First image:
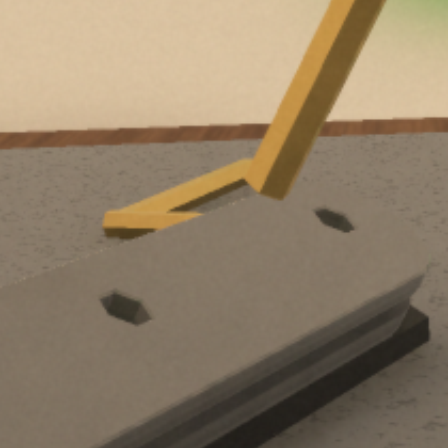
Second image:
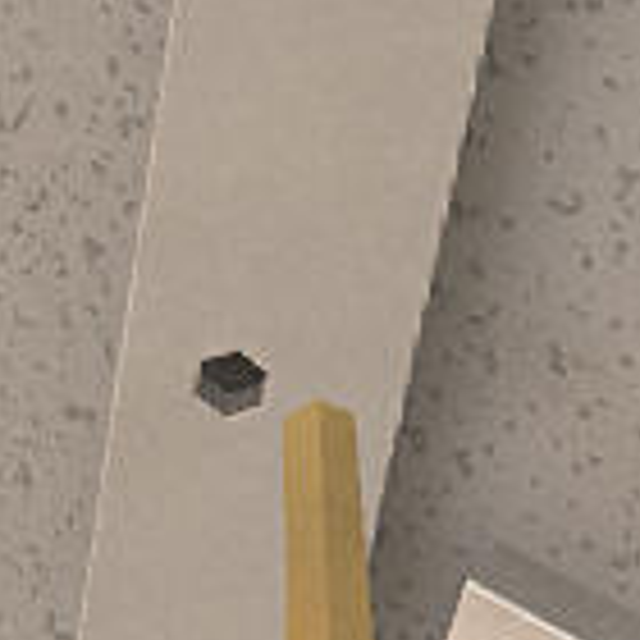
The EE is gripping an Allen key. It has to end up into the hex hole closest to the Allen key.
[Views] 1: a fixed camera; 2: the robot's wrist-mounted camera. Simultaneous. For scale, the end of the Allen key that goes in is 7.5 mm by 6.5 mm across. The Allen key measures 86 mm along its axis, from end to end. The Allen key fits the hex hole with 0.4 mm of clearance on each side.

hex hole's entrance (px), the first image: [126, 307]
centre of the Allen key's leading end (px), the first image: [265, 187]
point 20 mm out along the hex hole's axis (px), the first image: [175, 194]
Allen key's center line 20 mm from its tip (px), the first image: [322, 74]
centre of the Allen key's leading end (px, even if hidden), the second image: [319, 430]
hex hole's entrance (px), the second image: [231, 385]
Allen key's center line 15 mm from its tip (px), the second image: [324, 528]
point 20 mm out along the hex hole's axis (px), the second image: [220, 492]
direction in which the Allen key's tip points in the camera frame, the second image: [-0.01, -0.36, 0.93]
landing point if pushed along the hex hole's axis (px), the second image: [320, 308]
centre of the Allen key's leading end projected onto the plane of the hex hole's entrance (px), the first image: [205, 318]
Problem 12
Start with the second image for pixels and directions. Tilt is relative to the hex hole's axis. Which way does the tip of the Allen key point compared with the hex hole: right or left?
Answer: Left
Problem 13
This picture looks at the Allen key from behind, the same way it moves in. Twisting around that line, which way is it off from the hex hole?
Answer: Counterclockwise.
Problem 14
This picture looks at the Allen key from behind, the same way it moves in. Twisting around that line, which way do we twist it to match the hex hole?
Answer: Clockwise.
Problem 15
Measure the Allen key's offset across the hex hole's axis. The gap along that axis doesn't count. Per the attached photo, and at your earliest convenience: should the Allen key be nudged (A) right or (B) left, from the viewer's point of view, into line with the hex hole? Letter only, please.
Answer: B
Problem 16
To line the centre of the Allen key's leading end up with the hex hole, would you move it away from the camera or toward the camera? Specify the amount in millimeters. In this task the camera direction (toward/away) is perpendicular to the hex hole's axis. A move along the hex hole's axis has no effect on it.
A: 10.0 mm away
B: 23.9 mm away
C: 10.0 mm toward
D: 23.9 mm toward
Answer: A
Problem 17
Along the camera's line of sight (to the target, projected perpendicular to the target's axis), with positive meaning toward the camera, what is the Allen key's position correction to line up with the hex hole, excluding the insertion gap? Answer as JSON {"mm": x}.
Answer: {"mm": -10.0}
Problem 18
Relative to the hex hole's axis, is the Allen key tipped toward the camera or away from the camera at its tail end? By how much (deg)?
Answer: 0°
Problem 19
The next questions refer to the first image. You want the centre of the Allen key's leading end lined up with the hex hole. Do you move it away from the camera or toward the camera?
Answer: toward
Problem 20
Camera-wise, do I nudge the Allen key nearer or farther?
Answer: nearer
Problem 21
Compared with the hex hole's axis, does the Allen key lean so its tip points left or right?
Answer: left
